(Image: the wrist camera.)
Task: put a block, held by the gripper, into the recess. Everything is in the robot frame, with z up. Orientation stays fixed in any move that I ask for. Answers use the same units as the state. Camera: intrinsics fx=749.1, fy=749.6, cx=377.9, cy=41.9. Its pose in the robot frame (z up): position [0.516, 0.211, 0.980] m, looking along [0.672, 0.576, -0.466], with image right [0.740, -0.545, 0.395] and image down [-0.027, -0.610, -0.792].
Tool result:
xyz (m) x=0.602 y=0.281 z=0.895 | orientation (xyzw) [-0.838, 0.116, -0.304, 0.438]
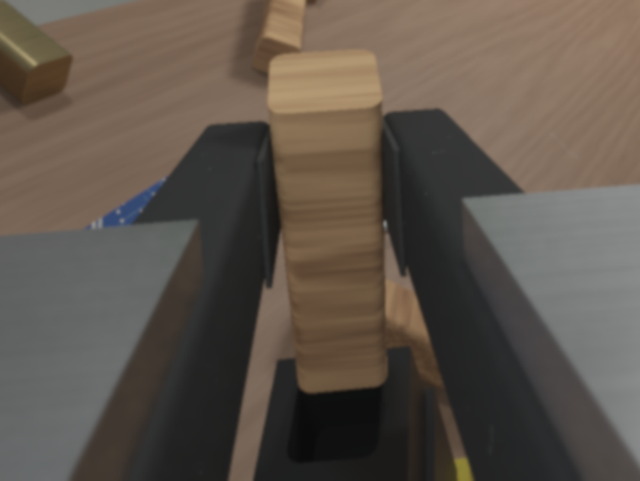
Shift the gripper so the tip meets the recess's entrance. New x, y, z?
x=0.599 y=0.272 z=0.886
